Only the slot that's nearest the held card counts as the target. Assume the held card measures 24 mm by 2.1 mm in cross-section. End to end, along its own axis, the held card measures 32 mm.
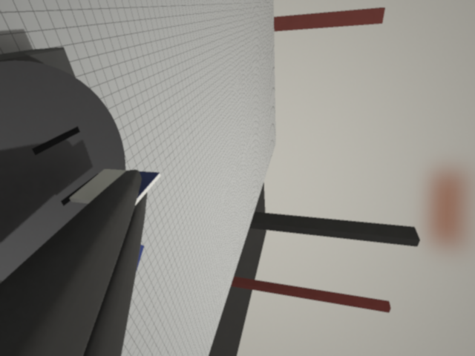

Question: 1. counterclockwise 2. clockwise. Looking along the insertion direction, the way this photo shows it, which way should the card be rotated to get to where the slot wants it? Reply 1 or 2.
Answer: 2

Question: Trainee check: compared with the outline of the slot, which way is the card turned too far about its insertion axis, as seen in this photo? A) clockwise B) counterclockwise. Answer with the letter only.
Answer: B

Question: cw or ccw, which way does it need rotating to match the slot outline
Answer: cw

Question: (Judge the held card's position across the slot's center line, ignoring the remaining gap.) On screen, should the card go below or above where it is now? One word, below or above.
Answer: below

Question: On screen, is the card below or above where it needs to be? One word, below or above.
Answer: above

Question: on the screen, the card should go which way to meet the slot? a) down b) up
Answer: a

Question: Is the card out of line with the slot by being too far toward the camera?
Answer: Yes
